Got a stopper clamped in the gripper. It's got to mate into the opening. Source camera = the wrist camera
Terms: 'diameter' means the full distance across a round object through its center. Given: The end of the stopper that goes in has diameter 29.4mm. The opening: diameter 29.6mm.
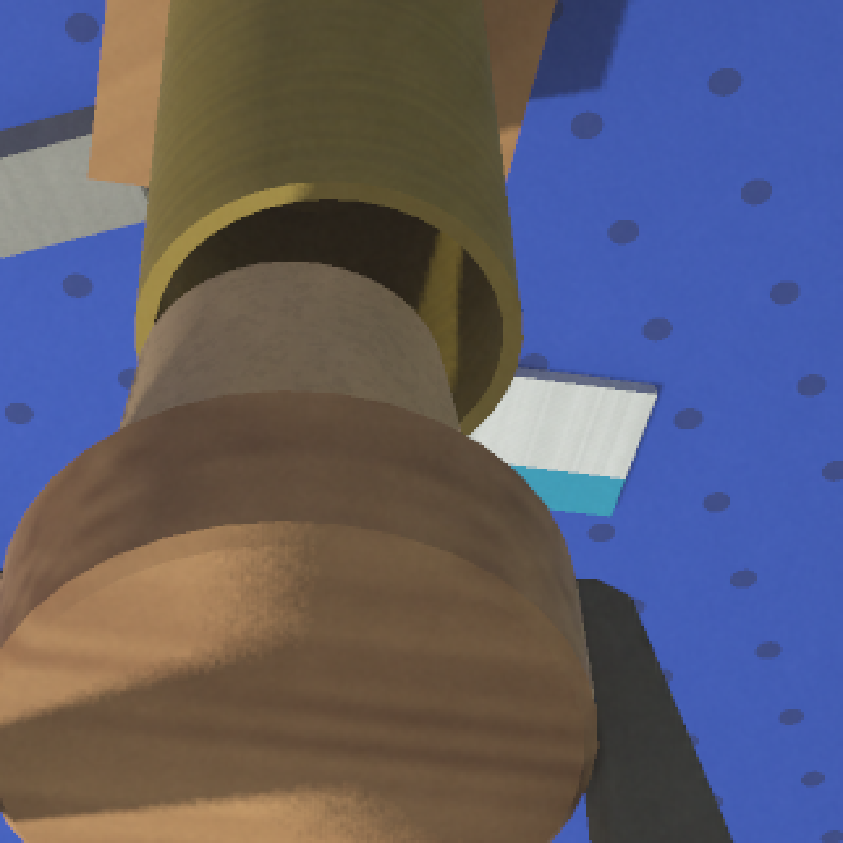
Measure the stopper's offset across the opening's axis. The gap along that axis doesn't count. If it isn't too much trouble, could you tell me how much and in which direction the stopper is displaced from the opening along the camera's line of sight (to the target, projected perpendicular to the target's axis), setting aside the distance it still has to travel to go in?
0.7 mm toward the camera
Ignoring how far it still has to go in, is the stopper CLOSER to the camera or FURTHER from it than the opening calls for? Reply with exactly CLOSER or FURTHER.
CLOSER
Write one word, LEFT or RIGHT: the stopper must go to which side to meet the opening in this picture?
RIGHT
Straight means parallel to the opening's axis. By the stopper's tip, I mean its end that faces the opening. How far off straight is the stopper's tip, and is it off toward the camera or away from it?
3°, away from the camera
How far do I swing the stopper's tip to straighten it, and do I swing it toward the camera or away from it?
3°, toward the camera
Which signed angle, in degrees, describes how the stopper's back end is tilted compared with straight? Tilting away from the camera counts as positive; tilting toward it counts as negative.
-3°
